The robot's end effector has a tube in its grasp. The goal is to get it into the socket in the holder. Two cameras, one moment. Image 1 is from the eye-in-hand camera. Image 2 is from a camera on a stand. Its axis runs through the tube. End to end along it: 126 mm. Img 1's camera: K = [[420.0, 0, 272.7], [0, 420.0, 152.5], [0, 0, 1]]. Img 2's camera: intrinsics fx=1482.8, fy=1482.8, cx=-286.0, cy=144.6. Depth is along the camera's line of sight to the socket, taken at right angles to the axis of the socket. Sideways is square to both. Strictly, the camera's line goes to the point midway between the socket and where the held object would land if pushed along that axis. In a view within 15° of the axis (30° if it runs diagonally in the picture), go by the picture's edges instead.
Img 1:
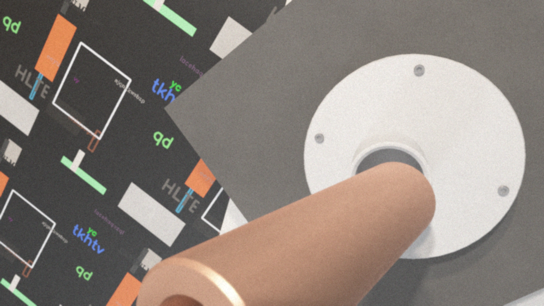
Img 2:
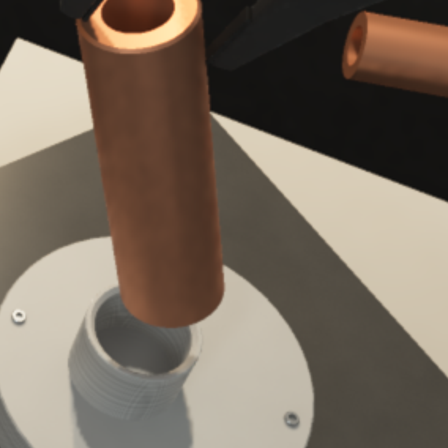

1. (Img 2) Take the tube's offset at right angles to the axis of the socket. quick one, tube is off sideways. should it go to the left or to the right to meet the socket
to the left

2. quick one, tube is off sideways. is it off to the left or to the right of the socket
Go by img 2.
to the right

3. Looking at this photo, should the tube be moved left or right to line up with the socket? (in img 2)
It should be moved left.

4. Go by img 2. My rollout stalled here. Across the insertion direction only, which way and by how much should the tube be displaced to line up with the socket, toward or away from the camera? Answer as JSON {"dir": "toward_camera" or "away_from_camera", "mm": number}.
{"dir": "toward_camera", "mm": 1}

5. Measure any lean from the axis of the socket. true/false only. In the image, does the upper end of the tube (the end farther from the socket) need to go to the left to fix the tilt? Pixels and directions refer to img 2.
false
